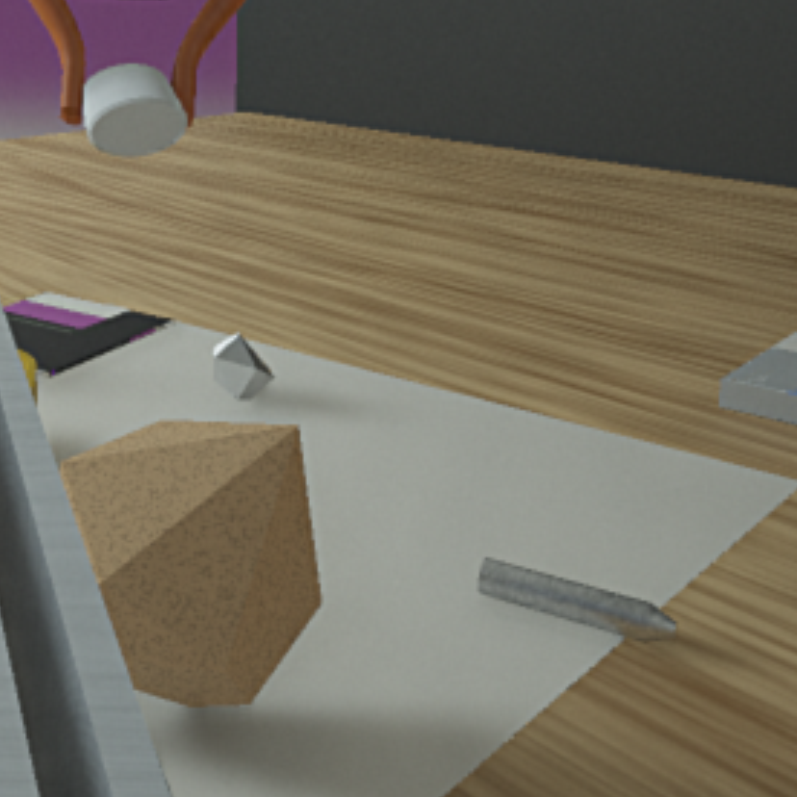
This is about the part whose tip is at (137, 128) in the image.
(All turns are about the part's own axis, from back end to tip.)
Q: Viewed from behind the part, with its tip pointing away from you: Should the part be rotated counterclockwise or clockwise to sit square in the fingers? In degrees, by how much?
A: 12.4° counterclockwise

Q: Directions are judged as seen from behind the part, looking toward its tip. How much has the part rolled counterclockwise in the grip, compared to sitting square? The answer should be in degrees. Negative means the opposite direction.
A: -12.4

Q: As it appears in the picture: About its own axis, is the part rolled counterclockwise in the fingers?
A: yes
